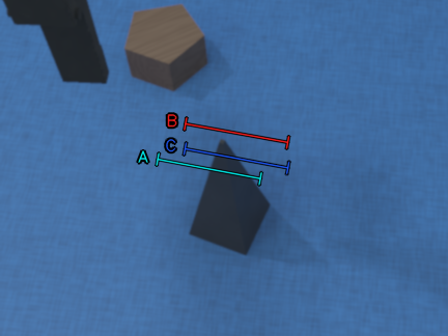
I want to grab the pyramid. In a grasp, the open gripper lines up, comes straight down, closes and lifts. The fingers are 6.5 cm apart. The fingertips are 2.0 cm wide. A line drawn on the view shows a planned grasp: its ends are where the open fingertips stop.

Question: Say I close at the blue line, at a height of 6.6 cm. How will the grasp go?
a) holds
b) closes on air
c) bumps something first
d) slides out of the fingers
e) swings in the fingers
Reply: a
